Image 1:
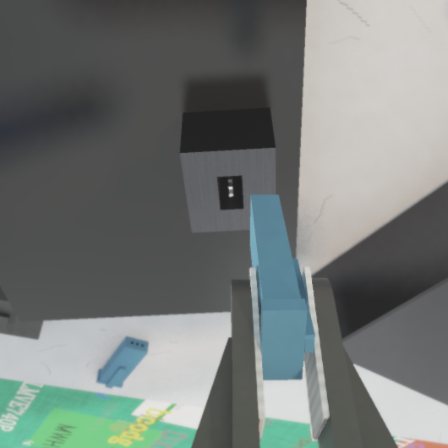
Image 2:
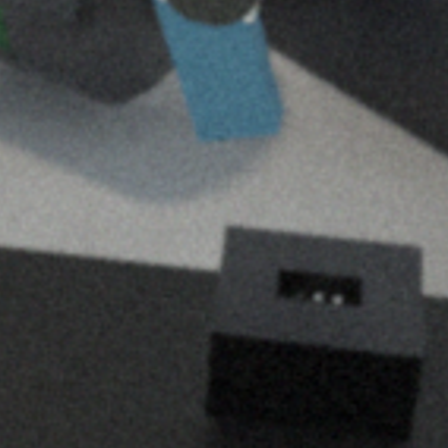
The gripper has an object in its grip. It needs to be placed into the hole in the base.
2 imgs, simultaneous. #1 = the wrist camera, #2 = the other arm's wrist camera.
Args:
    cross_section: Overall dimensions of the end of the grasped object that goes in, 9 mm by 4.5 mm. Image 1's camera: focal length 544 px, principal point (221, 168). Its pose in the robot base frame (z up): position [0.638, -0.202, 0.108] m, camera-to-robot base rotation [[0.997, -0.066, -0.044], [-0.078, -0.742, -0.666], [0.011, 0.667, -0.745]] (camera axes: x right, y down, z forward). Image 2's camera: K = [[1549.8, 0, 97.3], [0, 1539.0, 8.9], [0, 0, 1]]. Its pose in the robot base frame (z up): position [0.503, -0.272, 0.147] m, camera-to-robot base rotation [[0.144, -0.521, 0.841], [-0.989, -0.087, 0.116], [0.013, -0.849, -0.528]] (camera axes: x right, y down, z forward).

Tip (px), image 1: (263, 218)
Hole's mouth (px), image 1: (230, 193)
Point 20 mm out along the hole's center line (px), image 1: (233, 274)
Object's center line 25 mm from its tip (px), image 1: (279, 319)
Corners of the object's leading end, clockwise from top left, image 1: (250, 194), (278, 193), (276, 241), (249, 241)
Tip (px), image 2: (241, 128)
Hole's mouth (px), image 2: (320, 287)
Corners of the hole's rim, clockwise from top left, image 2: (278, 267), (363, 277), (362, 307), (275, 297)
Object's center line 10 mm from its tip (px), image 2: (219, 52)
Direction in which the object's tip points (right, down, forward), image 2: [0.28, 0.85, 0.46]
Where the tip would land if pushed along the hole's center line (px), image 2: (232, 244)
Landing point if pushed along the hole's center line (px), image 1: (257, 153)

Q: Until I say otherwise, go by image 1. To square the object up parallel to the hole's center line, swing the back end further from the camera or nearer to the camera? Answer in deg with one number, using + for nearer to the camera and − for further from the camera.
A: -17.1

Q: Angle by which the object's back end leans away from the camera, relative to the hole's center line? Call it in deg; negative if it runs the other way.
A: -17.1

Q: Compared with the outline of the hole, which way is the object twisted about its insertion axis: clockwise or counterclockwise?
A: It's twisted clockwise.

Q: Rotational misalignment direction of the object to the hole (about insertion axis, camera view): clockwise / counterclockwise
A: clockwise

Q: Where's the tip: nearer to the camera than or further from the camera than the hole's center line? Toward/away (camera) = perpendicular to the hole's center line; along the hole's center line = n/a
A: Nearer

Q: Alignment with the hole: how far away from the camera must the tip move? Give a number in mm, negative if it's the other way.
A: 10.1

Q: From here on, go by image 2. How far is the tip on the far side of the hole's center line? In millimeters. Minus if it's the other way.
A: 5.6

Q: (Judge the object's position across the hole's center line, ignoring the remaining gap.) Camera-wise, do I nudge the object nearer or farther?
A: nearer
